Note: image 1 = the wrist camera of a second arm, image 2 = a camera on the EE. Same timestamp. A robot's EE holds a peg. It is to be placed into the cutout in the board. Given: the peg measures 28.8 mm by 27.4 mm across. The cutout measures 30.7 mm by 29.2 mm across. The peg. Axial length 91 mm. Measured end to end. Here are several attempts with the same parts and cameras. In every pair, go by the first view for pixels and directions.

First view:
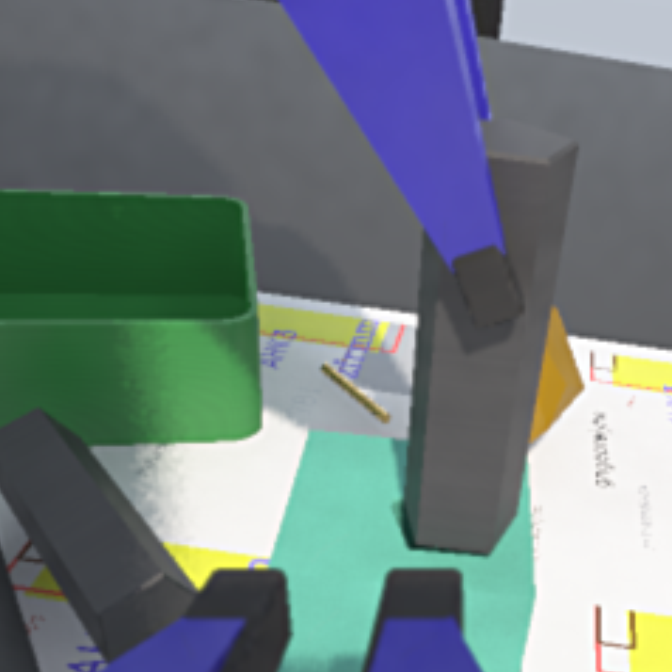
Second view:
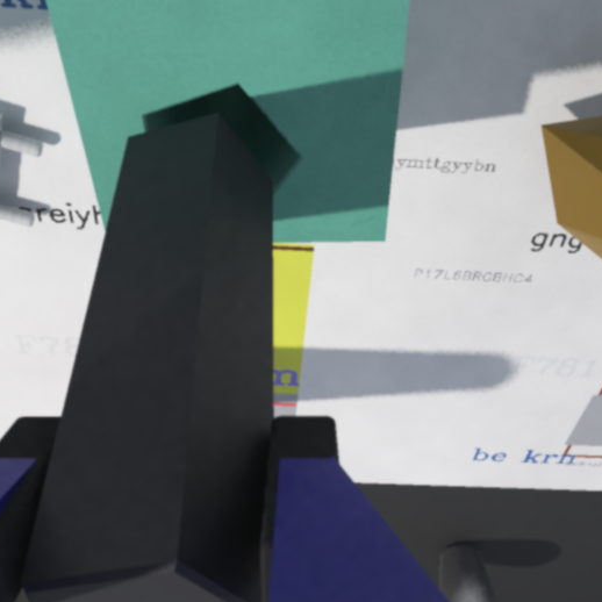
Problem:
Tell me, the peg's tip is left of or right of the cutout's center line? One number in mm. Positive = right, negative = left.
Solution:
2

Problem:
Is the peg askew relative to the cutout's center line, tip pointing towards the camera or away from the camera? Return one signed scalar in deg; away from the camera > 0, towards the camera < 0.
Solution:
-1

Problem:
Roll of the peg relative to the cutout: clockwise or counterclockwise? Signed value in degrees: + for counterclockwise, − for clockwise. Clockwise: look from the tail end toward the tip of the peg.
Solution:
-4
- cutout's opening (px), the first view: (449, 518)
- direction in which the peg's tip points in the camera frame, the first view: [-0.10, 0.80, 0.59]

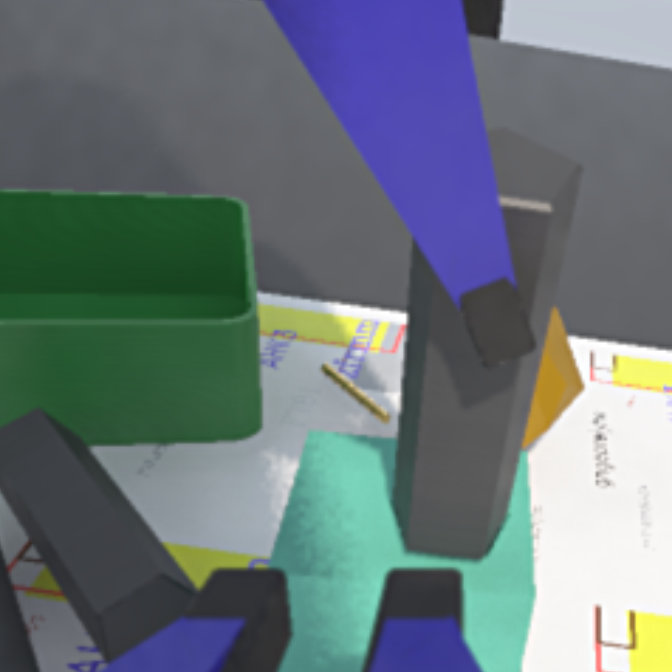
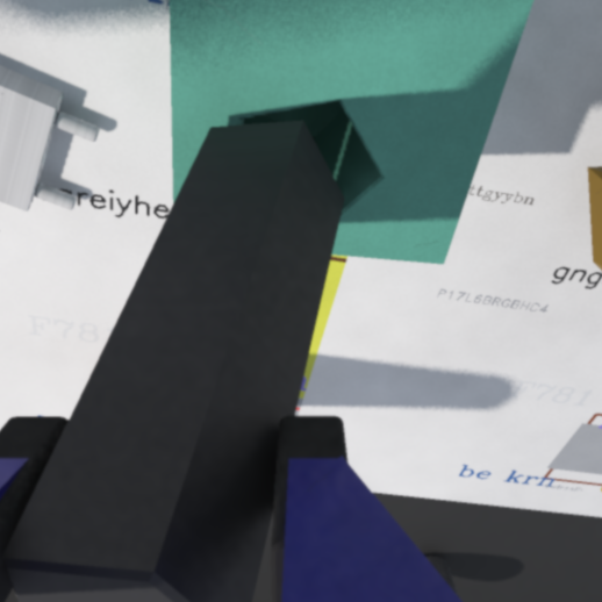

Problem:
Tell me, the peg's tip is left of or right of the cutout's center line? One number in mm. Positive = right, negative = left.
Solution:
0

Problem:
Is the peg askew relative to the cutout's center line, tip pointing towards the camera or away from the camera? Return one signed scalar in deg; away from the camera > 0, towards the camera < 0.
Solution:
10

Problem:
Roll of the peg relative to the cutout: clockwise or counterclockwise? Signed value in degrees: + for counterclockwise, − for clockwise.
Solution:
-2
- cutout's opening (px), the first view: (449, 518)
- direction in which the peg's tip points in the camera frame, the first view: [-0.12, 0.67, 0.73]

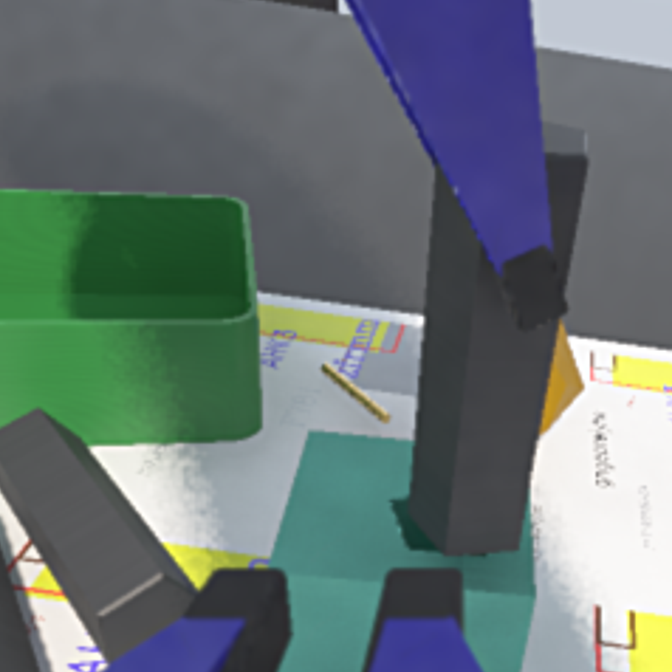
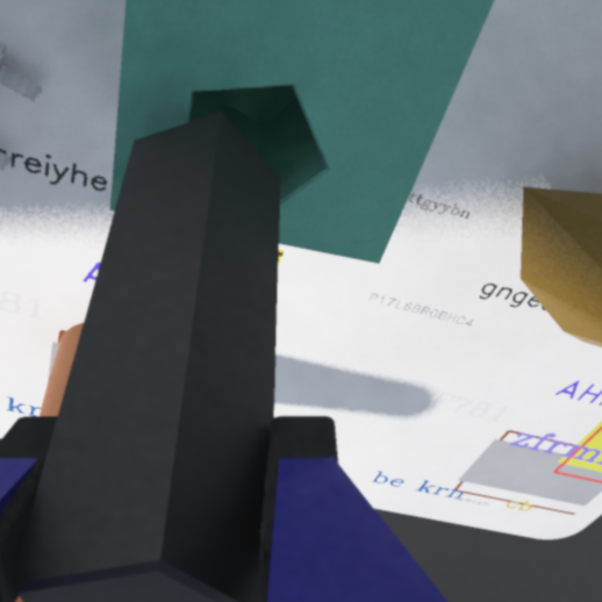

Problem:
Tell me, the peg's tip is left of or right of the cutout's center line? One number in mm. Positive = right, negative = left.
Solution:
5

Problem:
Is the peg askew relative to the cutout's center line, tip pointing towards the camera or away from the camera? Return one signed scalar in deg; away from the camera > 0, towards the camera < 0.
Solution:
0

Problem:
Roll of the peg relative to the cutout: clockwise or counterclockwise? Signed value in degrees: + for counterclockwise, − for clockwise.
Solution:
15
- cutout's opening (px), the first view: (449, 518)
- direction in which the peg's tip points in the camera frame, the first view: [-0.11, 0.79, 0.60]

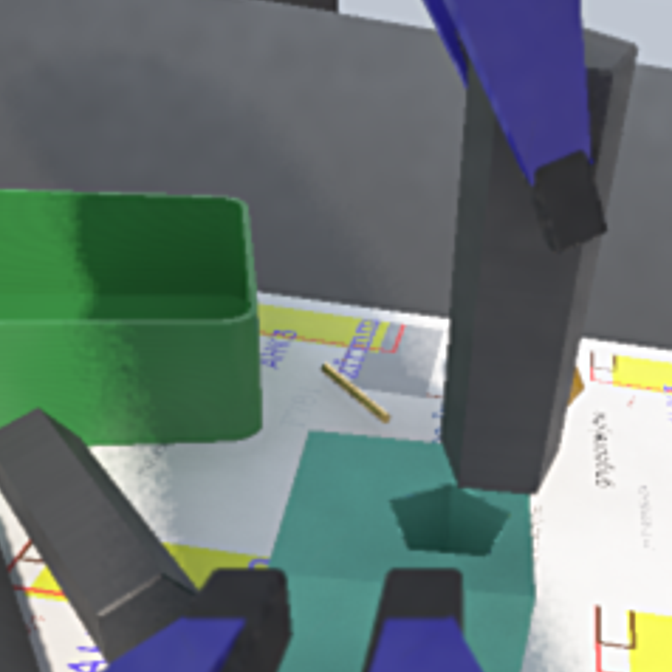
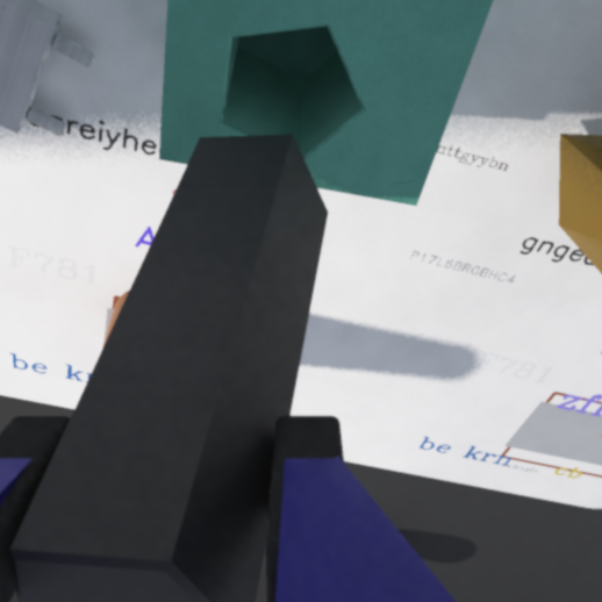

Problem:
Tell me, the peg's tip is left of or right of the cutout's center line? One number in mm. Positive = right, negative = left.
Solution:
10

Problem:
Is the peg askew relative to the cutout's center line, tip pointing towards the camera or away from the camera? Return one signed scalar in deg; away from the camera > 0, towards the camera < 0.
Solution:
6

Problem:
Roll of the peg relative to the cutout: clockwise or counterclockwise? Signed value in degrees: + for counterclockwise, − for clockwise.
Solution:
-1
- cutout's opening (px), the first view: (449, 518)
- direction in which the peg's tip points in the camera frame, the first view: [-0.09, 0.72, 0.68]
